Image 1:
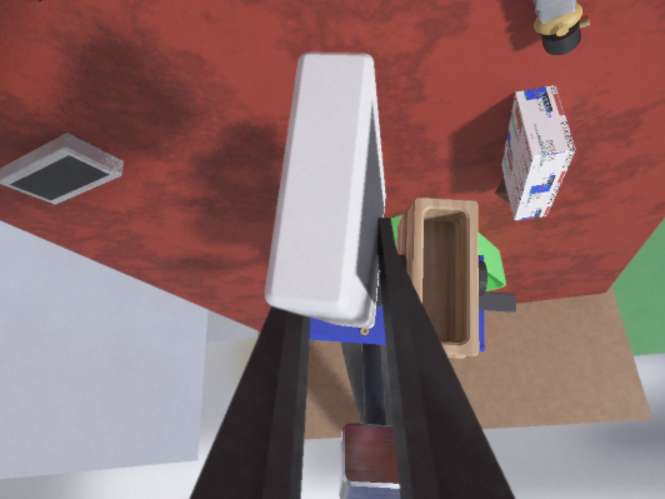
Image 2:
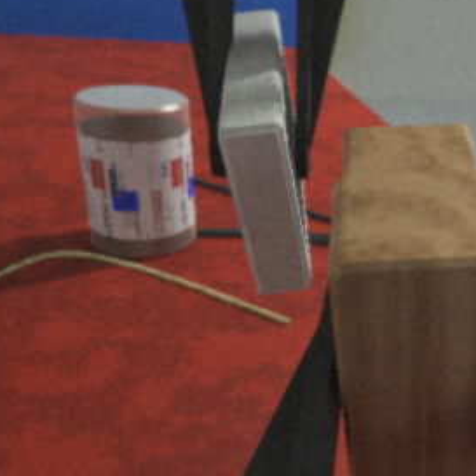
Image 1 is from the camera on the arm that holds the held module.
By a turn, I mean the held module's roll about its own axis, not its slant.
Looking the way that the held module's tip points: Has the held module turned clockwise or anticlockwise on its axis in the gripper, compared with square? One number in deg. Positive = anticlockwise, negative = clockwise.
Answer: -7

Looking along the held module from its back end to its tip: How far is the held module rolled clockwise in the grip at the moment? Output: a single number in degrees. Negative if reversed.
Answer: 7

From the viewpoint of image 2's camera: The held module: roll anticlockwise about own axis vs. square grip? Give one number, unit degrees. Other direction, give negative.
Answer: 7
